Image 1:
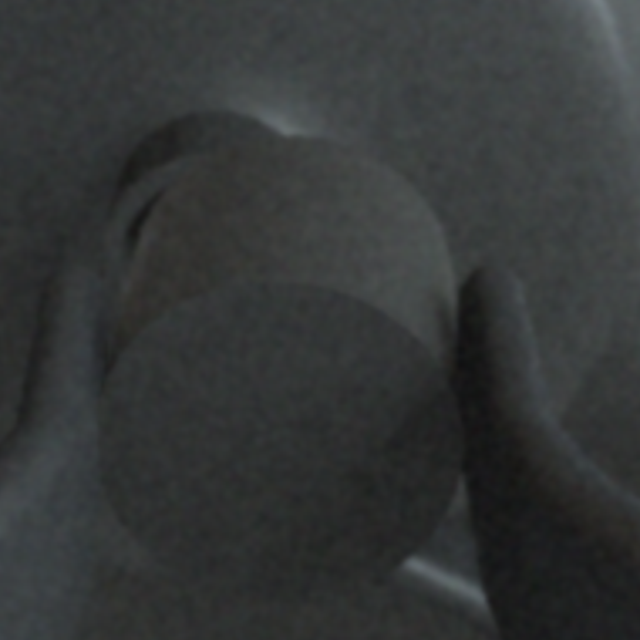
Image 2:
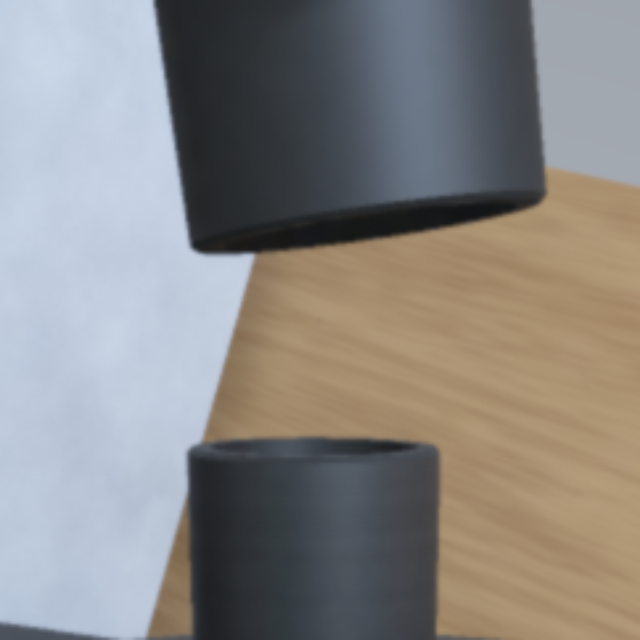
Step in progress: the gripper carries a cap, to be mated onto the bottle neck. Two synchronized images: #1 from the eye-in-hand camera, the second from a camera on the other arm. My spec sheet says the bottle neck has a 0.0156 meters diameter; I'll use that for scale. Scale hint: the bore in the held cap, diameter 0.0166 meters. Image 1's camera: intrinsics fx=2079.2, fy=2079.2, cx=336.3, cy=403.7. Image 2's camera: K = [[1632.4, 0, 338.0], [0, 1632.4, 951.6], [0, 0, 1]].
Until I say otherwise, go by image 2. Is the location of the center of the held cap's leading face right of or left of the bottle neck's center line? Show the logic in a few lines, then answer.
Leading end at (367, 228), bottle neck at (313, 446)
Gap along the axis ≈ 12.0 mm
Pushed straight on, it lands at (365, 453)
Its miss has a component of 52.0 px right
Scale that way ≈ 16.73 px/mm
Offset = 52.0 / 16.73 = 3.1 mm
Answer: Right
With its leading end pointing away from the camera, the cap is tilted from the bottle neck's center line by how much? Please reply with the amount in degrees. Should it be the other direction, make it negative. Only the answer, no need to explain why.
-2
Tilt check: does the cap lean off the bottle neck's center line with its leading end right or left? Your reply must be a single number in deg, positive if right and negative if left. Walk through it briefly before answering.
Leading end at (367, 228)
10 mm back along its center line: (344, 26)
If it were straight, that would be at (369, 23)
The difference has a component of 24.7 px left
At about 18.71 px/mm, that's 24.7 / 18.71 = 1.3 mm
Its back end leans asin(1.3 / 10) = 7° that way, so its leading end points right
Answer: 7
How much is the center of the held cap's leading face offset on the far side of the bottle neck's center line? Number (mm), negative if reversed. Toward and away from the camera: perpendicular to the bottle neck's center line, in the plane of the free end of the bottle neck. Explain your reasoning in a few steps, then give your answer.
Image 2: leading end at (367, 228), bottle neck at (313, 446)
Image 1: leading end at (293, 282), bottle neck at (213, 266)
Let g be the gap along the axis, d the offset away from image 2's camera, and s the offset to the right in image 2
s ≈ 3.1 mm
In image 2 it looks 11.6 mm out along the axis: 1.0 g + 0.08 d = 11.6
In image 1 it looks 5.1 mm across the axis (right is positive): -1.0 d - 0.01 s = 5.1
Solving: g = 12.0 mm, d = -5.1 mm
Answer: -5.1
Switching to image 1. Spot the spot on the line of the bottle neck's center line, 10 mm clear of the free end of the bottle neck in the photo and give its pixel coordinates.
(209, 313)
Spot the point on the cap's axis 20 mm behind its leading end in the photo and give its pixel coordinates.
(279, 439)
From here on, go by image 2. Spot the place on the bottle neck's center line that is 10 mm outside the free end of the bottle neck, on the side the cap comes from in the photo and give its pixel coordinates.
(313, 269)
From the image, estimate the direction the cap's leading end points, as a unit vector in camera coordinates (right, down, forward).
[0.13, 0.93, 0.33]
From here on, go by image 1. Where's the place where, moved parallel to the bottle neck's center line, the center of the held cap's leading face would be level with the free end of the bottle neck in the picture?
(291, 228)
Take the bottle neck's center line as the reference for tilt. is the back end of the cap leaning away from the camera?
yes
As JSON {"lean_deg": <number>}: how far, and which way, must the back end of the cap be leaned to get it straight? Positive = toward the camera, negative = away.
{"lean_deg": 7}
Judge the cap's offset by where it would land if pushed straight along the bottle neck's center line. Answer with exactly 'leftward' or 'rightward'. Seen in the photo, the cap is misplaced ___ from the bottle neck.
rightward
